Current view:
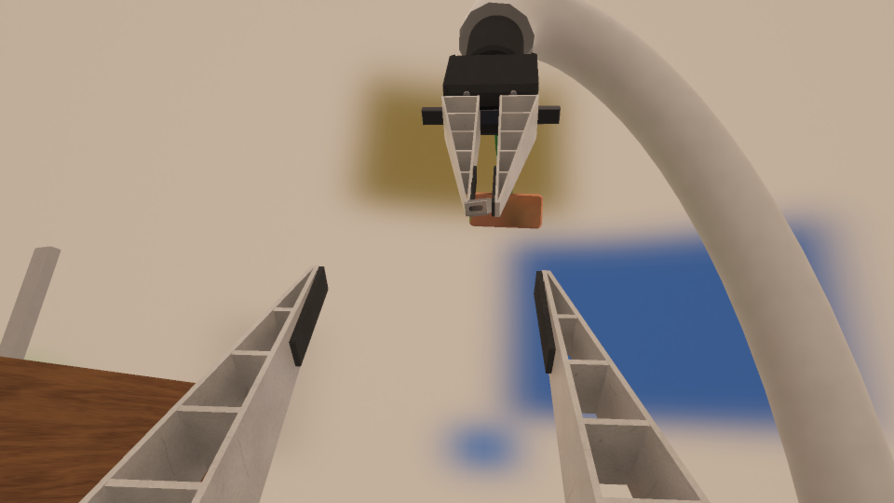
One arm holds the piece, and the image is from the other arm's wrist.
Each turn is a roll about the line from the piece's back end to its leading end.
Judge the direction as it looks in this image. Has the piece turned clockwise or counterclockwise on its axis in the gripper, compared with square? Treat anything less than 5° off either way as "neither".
counterclockwise

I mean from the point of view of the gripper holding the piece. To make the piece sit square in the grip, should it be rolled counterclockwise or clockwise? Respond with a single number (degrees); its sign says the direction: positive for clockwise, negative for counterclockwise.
-7

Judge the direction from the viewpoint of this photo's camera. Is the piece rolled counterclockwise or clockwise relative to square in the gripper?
counterclockwise

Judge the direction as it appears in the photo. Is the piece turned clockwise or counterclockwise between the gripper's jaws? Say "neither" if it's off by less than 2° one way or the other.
counterclockwise
